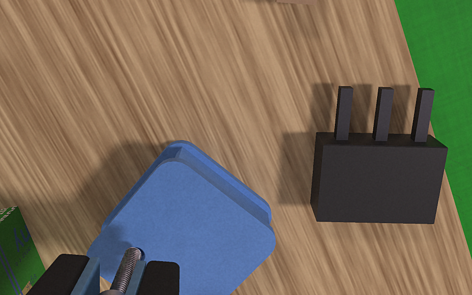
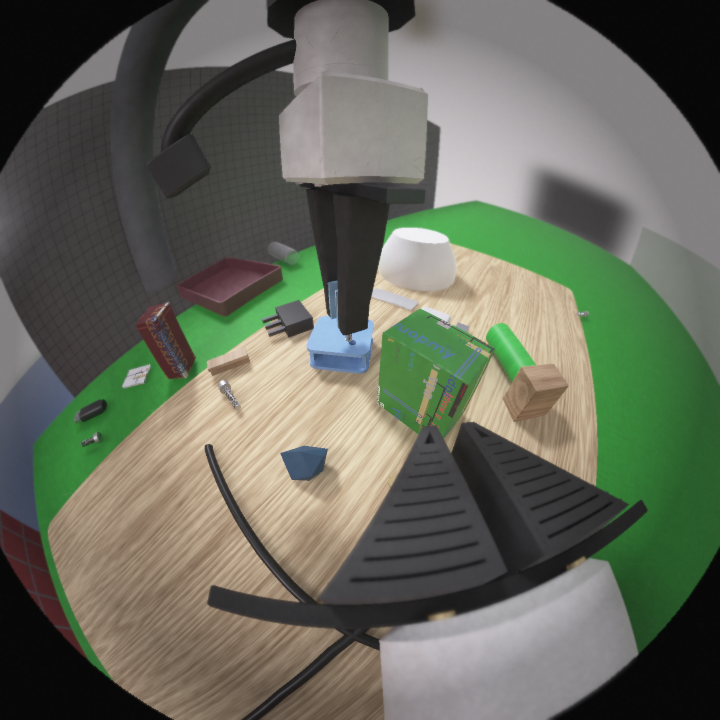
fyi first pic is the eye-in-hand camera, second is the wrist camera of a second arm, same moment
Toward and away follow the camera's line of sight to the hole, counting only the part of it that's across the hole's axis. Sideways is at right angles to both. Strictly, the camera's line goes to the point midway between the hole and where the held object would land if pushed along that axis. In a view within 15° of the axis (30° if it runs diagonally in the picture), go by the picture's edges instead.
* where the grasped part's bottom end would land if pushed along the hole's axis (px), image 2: [349, 343]
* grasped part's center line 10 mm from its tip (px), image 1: [125, 273]
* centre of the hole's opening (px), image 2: [352, 342]
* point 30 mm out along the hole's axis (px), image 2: [351, 307]
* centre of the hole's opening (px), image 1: [135, 255]
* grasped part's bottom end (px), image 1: [133, 253]
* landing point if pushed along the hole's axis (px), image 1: [135, 247]
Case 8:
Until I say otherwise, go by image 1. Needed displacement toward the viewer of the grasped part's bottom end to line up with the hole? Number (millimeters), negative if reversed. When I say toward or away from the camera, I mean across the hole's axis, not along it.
-2.6
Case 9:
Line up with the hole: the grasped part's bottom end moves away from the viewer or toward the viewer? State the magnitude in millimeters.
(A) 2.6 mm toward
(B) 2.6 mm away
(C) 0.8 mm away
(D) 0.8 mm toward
B
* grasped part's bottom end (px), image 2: [348, 339]
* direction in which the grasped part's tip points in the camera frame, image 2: [0.00, 0.72, 0.70]
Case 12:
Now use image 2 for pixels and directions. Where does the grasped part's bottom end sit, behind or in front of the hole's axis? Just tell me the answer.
in front
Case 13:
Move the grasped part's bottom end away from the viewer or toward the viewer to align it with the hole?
away
